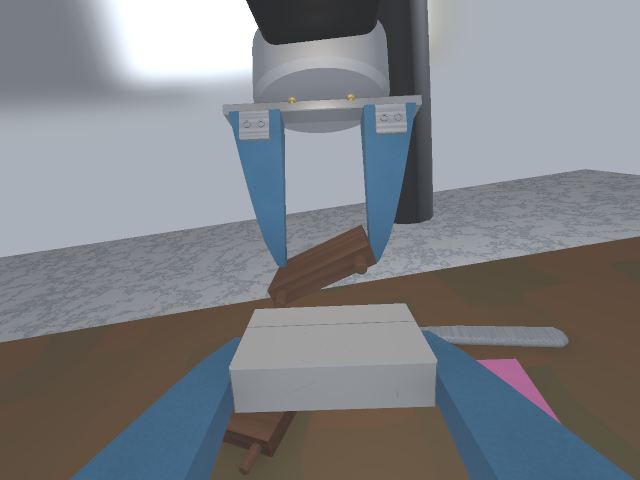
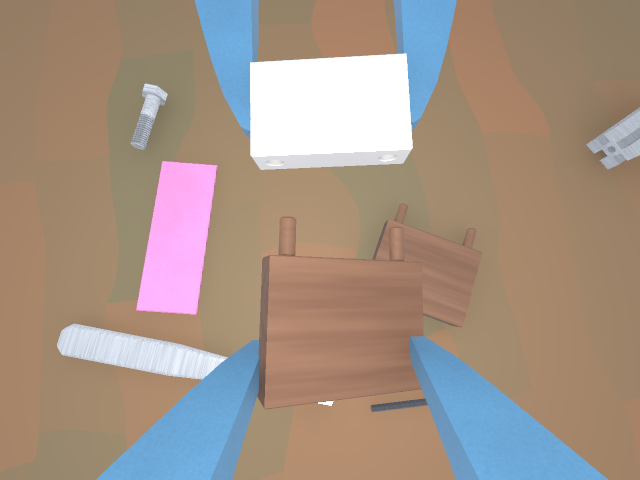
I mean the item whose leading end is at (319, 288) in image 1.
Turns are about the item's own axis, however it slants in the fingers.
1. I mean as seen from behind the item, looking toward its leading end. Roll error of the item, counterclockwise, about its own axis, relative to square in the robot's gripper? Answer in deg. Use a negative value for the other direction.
-24.5

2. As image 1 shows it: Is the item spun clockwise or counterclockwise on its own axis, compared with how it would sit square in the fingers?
Counterclockwise

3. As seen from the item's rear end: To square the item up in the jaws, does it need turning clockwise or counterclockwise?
Counterclockwise
